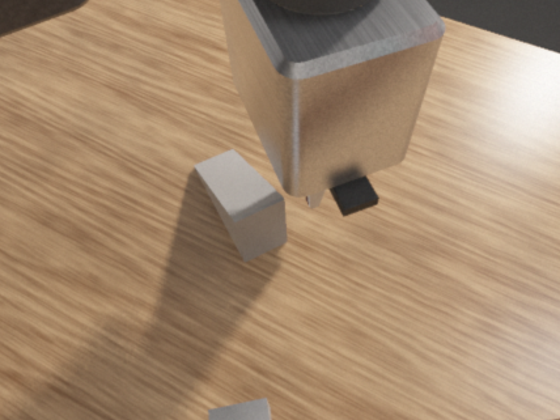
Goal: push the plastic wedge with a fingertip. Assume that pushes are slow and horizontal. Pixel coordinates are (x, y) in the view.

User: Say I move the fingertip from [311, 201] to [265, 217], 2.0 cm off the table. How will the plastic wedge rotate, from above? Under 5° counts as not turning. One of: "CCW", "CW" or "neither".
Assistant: CW
